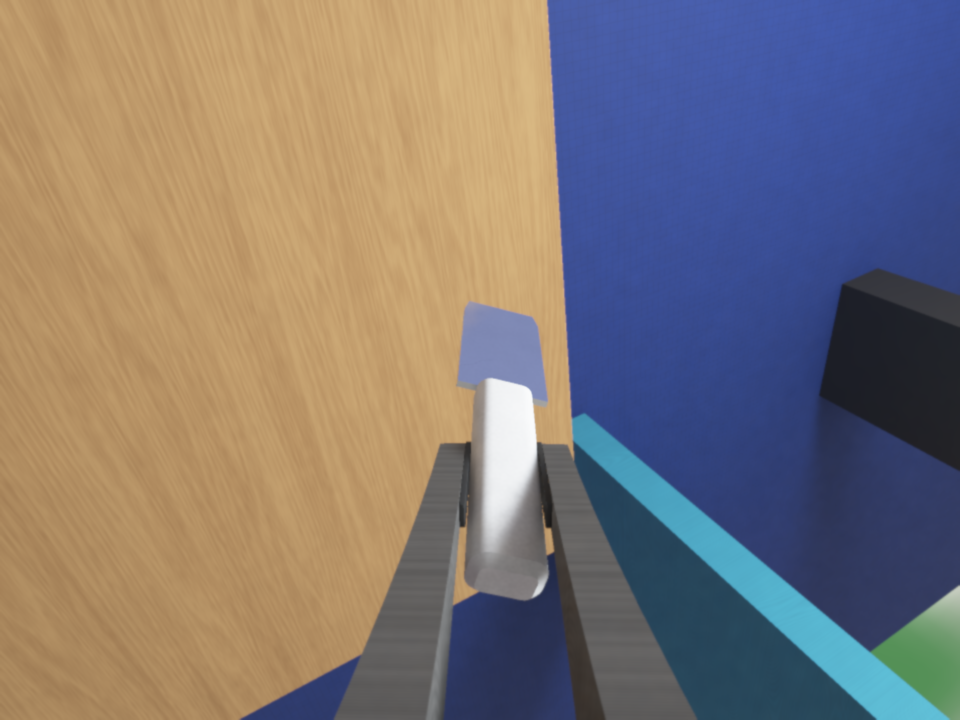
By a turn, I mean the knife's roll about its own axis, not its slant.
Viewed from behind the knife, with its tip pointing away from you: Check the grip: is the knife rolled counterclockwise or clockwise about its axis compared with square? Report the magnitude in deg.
Clockwise, 15°
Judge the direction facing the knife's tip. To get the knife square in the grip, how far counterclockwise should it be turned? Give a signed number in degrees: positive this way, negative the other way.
-15
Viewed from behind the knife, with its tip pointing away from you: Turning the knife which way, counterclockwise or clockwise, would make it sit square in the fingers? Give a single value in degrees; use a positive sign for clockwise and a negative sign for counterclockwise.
-15
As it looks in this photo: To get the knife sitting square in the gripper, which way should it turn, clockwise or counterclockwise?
Counterclockwise
